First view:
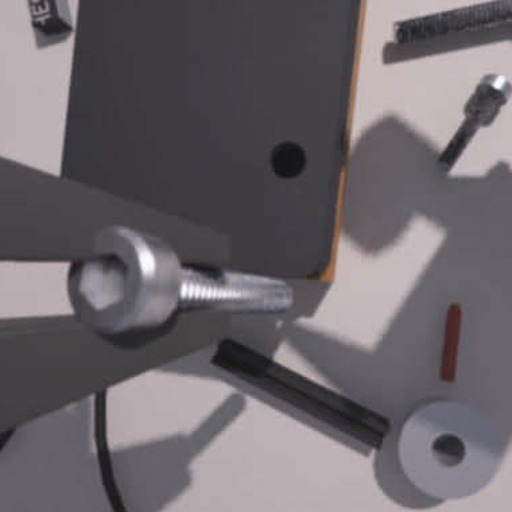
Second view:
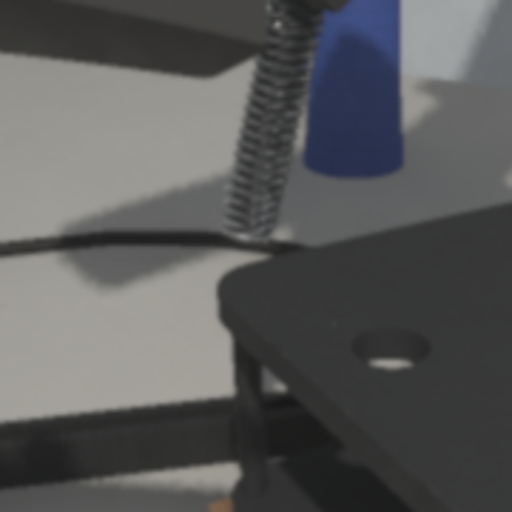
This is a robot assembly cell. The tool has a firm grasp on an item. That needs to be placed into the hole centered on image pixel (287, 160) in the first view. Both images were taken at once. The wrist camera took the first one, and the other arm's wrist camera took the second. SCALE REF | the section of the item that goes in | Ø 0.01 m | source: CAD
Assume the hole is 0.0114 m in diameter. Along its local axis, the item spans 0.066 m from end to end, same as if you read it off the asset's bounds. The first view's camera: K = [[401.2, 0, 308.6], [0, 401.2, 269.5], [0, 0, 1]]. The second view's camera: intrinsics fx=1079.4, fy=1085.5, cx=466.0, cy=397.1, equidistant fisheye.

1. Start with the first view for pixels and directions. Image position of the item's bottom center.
[278, 297]
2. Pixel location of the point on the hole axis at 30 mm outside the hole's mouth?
[266, 124]
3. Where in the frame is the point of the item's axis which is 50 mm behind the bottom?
[175, 286]
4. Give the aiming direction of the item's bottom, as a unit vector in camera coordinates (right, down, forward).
[0.30, 0.10, 0.95]
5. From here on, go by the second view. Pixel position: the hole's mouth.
[391, 346]
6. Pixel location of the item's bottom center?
[246, 231]
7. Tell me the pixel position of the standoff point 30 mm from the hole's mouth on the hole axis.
[397, 143]
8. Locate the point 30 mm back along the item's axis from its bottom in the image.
[284, 60]
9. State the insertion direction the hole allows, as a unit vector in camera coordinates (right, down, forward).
[-0.06, 0.85, 0.53]
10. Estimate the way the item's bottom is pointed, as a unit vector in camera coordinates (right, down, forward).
[-0.27, 0.84, 0.46]
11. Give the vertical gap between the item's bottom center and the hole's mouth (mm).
2.6 mm
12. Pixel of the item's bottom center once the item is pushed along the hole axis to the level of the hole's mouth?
[247, 245]
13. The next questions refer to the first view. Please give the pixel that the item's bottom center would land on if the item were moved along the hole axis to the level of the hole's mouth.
[279, 296]
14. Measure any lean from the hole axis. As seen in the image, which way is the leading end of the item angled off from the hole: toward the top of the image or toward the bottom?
bottom
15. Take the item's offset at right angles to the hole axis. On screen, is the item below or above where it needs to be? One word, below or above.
below
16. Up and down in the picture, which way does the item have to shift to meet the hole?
Up
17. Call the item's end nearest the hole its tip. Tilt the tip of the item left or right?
Left
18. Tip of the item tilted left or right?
Right
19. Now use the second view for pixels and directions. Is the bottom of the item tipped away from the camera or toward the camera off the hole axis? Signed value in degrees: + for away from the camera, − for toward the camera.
-2
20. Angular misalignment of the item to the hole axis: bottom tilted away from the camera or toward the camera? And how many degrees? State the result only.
Toward, 2 degrees
